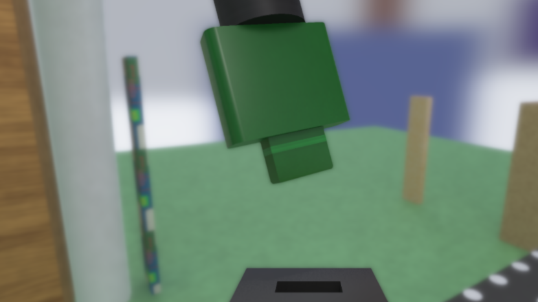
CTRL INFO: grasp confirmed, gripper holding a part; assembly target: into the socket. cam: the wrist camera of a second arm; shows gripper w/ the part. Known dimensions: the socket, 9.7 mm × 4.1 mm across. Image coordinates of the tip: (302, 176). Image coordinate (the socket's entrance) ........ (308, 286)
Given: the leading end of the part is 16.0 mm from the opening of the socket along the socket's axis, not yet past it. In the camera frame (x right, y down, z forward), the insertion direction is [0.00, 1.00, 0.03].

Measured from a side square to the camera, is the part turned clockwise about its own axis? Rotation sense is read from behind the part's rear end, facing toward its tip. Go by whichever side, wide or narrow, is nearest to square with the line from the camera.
No
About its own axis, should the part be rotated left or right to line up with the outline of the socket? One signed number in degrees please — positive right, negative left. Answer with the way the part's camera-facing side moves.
-27
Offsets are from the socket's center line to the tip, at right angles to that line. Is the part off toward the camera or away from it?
away
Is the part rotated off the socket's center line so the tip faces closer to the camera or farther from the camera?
Closer
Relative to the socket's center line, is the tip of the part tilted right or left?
Right
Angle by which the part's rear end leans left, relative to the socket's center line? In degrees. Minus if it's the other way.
15
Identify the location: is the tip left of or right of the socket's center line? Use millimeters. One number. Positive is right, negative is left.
-0.9
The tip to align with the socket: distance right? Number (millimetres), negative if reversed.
0.9
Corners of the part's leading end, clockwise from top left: (272, 184), (321, 170), (332, 168), (281, 183)
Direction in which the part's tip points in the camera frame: [0.25, 0.97, -0.02]
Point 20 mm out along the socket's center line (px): (308, 151)
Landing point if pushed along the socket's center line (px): (302, 277)
